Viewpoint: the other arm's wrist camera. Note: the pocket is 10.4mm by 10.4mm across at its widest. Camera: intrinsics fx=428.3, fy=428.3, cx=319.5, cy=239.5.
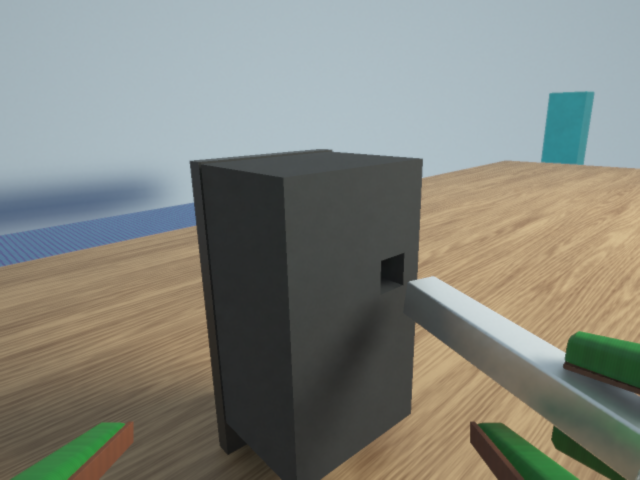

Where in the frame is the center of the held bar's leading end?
(419,294)
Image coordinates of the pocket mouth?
(392,273)
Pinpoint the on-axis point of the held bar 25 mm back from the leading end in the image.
(490,342)
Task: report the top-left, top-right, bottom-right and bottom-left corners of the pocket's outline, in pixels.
(380,260), (404,252), (403,285), (380,294)
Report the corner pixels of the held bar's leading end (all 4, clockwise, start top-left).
(407,281), (435,275), (429,307), (402,314)
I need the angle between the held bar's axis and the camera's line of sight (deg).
50.7
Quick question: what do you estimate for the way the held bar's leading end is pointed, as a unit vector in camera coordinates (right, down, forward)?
[-0.48, -0.34, 0.81]
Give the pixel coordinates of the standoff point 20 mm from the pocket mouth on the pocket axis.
(453,293)
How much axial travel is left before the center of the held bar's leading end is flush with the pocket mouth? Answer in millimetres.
8.9 mm
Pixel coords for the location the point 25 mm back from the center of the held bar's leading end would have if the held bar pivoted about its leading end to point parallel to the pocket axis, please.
(505,326)
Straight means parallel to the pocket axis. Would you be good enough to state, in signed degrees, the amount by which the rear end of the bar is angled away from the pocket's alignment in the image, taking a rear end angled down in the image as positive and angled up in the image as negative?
+10.8°
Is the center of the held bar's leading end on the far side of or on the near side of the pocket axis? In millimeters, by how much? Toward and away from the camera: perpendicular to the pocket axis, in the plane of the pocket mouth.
2.7 mm to the far side
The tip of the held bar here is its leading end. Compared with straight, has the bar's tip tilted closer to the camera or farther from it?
Farther from the camera.
